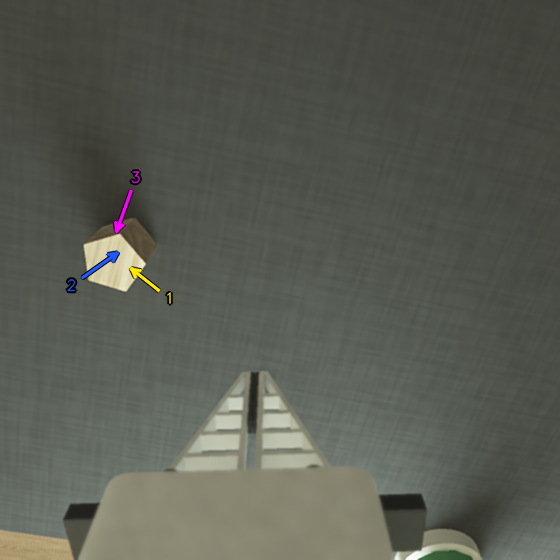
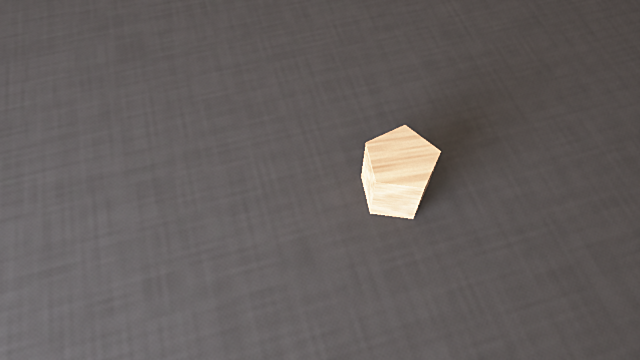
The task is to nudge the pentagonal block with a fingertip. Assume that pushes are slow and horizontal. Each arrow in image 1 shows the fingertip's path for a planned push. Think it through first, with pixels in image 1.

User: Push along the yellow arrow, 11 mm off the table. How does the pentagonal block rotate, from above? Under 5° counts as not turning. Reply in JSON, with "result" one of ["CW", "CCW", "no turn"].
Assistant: Center of mass: (120, 253)
Path: (158, 290) to (131, 269)
Looking along the push, its line passes 10 mm left of the center of mass.
Pushing on the left turns it clockwise.
Answer: {"result": "CW"}
